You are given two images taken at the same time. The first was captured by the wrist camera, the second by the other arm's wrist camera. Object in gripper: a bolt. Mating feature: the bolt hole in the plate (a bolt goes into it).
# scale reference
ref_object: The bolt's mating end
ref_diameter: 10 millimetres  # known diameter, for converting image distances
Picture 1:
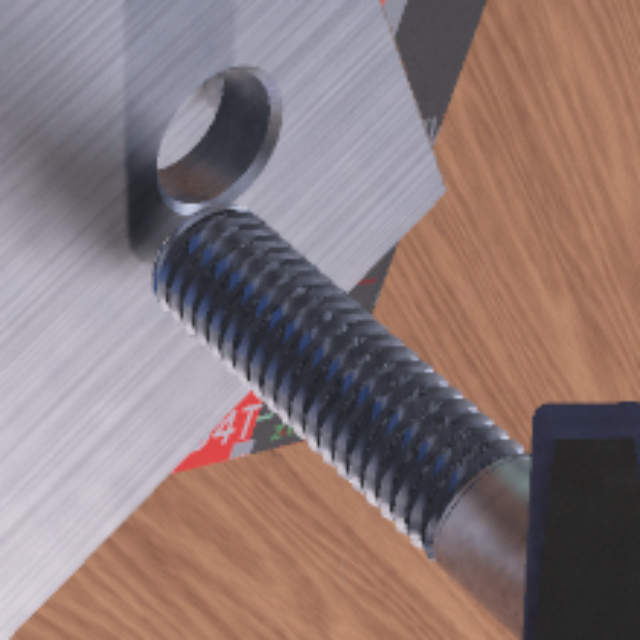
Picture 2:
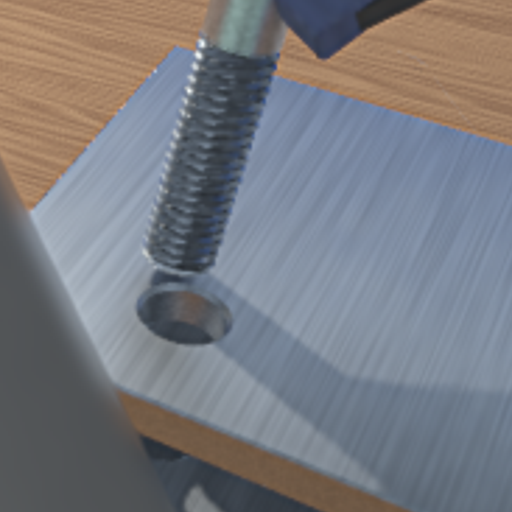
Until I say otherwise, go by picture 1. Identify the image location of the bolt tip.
[203, 256]

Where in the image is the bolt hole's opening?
[221, 142]

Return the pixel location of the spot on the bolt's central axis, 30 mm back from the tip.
[466, 494]

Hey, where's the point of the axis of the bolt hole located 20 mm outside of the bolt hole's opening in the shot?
[416, 275]

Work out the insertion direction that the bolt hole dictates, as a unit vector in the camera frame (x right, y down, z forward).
[-0.76, -0.54, 0.37]

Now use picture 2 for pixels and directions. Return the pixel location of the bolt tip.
[177, 256]

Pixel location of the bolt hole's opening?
[184, 313]

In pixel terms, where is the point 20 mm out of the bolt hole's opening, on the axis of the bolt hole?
[212, 188]

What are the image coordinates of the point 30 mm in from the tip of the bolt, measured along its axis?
[236, 53]

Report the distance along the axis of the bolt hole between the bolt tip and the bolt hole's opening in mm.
3 mm

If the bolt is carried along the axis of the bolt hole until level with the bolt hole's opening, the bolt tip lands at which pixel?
[173, 274]

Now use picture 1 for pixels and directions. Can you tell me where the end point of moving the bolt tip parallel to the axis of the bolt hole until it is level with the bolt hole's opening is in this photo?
[175, 235]

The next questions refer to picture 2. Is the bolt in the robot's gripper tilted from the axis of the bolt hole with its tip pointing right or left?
left

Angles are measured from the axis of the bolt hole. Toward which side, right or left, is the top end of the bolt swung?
right

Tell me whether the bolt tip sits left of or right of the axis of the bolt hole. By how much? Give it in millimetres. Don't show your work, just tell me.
left, 2 mm

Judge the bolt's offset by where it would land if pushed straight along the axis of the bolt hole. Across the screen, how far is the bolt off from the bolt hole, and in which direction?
2 mm to the left

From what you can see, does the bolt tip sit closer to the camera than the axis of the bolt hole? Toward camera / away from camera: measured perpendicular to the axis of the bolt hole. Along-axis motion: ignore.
no

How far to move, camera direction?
8 mm toward the camera.

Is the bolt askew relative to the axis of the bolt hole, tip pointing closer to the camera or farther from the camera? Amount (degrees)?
closer, 5°

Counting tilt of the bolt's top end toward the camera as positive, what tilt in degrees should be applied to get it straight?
5°
